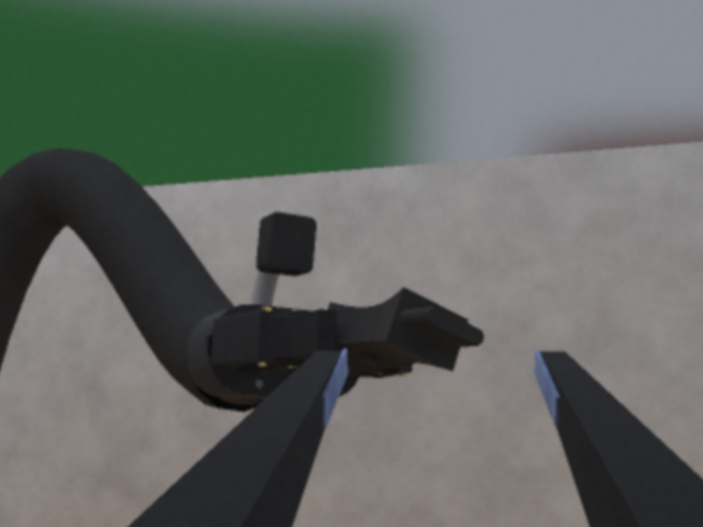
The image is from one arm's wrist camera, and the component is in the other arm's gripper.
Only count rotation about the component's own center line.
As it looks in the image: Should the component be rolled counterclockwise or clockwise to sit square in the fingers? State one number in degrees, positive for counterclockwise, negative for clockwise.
+17

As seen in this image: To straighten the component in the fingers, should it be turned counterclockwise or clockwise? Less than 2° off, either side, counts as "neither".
Counterclockwise

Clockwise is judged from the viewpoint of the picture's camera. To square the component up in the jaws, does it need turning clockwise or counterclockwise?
Counterclockwise

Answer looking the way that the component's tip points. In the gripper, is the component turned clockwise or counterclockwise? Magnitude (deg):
Counterclockwise, 17°
